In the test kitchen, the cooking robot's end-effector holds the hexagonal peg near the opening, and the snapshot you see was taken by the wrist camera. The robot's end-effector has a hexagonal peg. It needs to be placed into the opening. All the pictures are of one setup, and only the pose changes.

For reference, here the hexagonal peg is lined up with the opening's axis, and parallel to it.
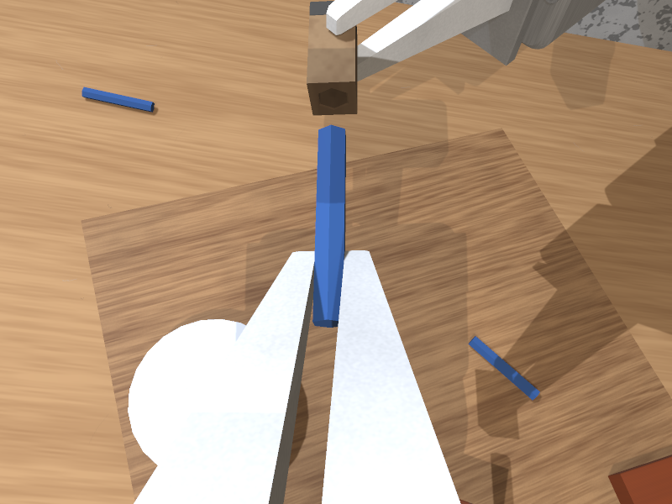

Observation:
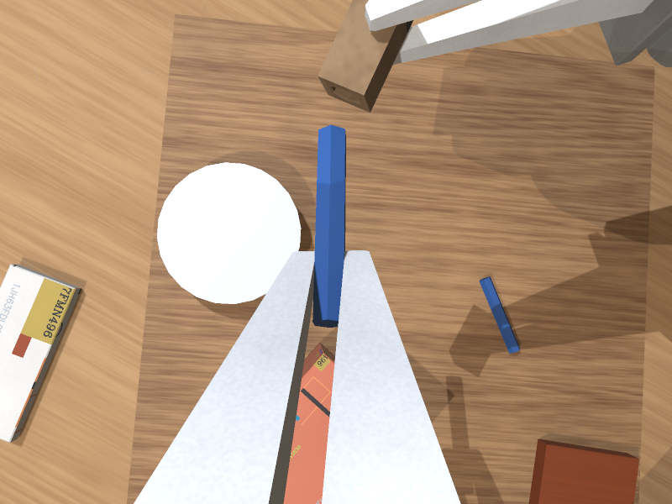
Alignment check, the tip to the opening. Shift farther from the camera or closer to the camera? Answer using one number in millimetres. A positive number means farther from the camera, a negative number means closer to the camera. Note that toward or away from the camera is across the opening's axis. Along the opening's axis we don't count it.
-3.3

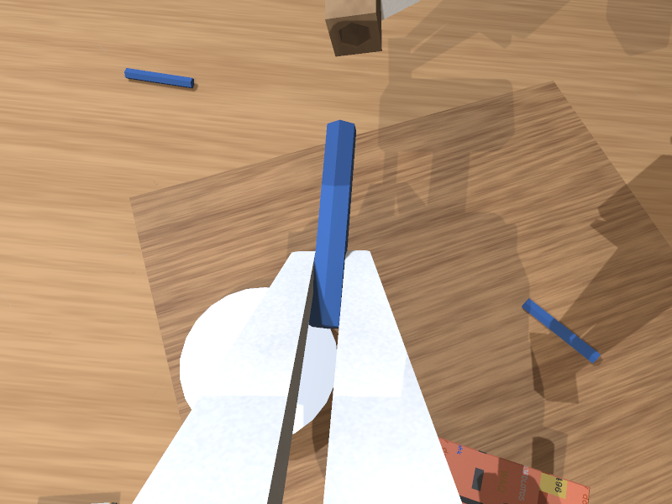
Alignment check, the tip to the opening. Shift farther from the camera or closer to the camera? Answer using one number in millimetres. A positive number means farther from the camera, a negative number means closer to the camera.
-6.6

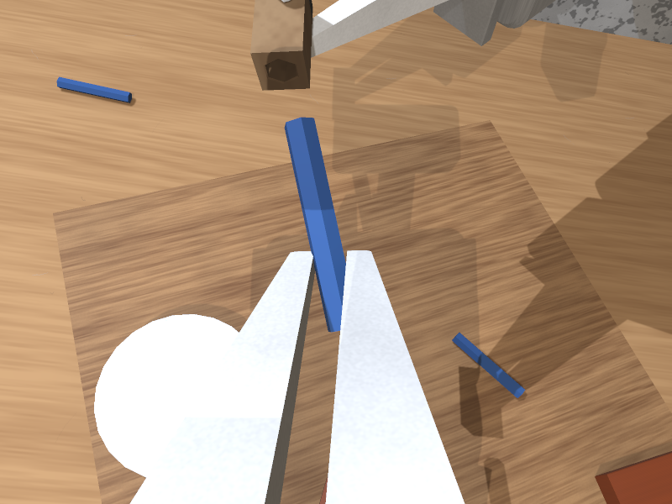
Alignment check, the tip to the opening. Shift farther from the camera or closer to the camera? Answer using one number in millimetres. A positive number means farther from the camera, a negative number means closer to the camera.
-0.6

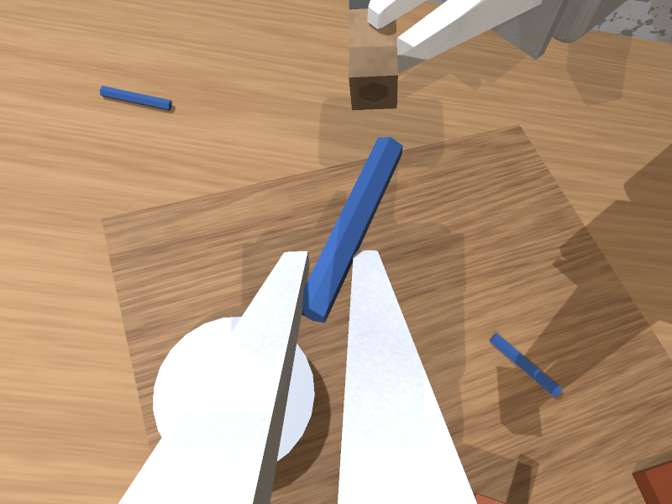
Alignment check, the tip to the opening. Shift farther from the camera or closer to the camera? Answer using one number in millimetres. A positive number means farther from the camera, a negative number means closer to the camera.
-3.5

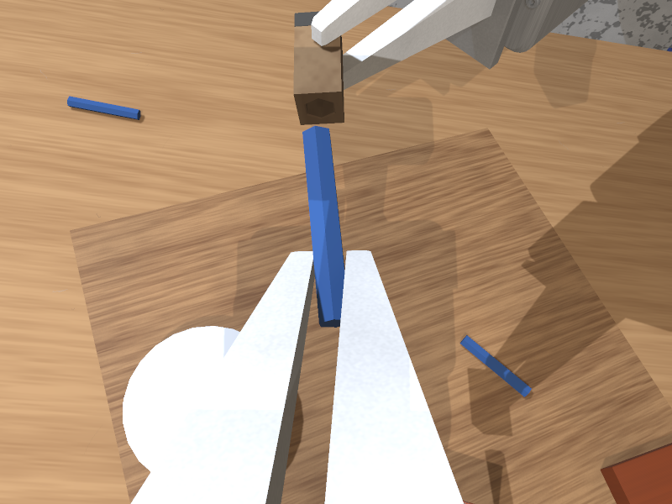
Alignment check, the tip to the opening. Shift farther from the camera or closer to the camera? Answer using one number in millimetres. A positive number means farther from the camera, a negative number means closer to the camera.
2.1

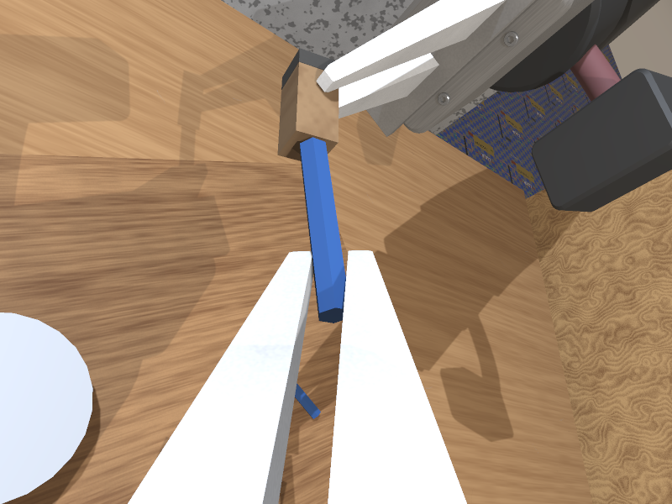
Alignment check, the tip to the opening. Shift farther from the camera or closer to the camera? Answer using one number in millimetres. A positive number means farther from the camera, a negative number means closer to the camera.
3.2

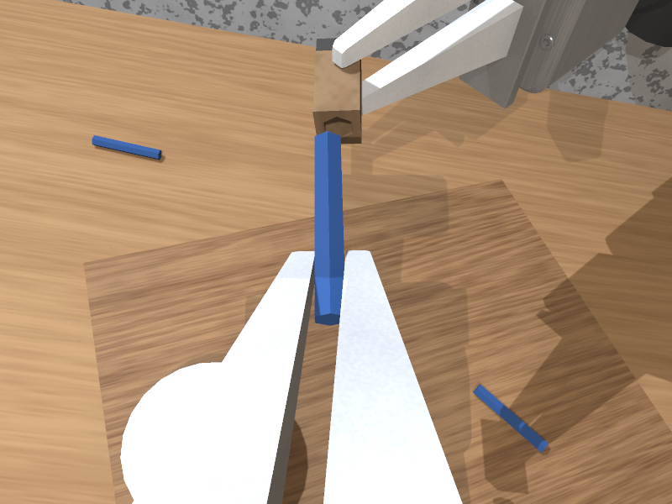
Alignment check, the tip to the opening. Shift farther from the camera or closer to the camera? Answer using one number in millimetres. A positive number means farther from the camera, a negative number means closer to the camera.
1.4
